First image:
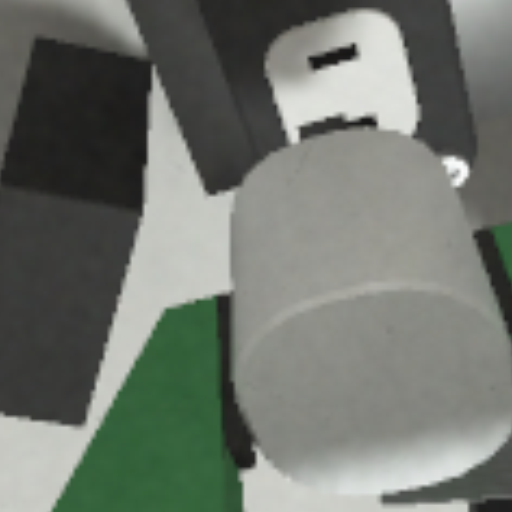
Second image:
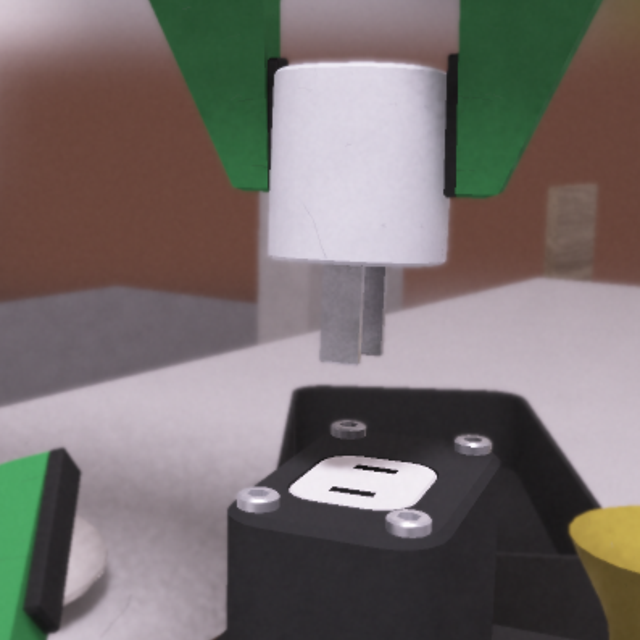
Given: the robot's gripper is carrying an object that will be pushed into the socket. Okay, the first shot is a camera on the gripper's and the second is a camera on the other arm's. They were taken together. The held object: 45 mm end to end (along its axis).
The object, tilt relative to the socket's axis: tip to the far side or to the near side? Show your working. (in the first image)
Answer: If it were straight, the object would be seen about 36° from end-on
It's seen about 32° from end-on
Its rear end leans 36 - 32 = 4° to the near side, so its tip points to the far side
Answer: far side
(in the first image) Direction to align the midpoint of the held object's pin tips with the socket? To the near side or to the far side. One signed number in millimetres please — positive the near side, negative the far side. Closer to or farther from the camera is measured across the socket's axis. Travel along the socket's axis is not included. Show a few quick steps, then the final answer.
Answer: The first image: tip at [333, 162], socket at [343, 92]
The second image: tip at [352, 359], socket at [364, 480]
Let g be the gap along the axis, d the offset away from the first image's camera, and s the offset to the right in the first image
s ≈ -3.4 mm
In the first image it looks 8.8 mm out along the axis: 0.53 g + 0.85 d + 0.02 s = 8.8
In the second image it looks 19.2 mm out along the axis: 0.95 g - 0.29 d - 0.11 s = 19.2
Solving: g = 19.3 mm, d = -1.6 mm
Answer: -1.6
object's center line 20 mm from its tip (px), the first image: [350, 249]
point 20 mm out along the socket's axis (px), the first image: [361, 169]
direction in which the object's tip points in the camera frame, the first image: [0.04, -0.57, 0.82]
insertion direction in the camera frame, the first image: [0.02, -0.62, 0.78]
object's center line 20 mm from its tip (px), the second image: [358, 235]
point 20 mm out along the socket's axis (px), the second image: [368, 359]
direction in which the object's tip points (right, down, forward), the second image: [-0.04, 0.99, 0.11]
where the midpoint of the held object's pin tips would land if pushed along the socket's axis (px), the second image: [349, 474]
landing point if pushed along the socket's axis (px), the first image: [319, 88]
